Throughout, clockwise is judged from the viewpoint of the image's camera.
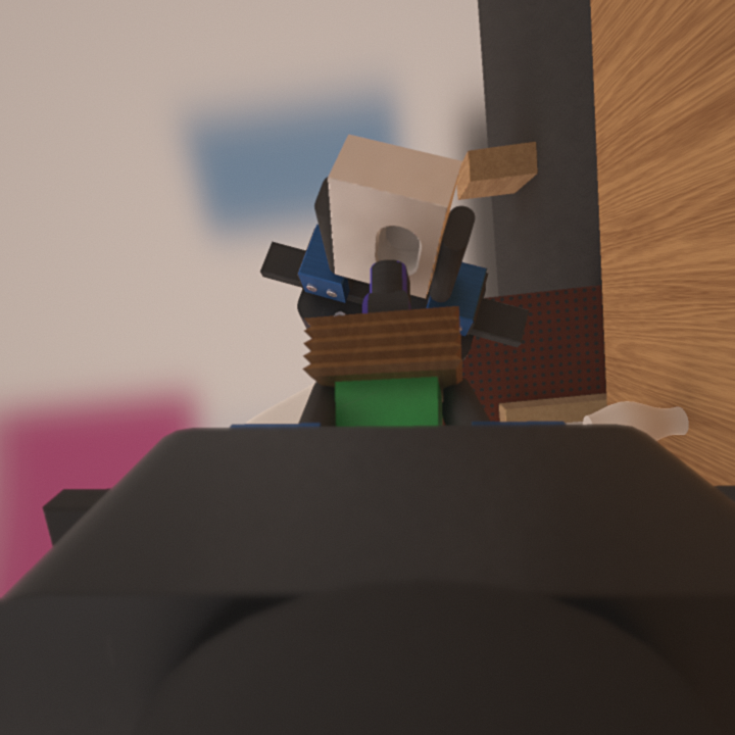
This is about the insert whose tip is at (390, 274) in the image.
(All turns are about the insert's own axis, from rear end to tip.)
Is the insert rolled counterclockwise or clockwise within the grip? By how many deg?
9° counterclockwise
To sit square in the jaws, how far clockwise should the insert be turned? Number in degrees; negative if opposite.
9
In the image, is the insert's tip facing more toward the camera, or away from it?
Away
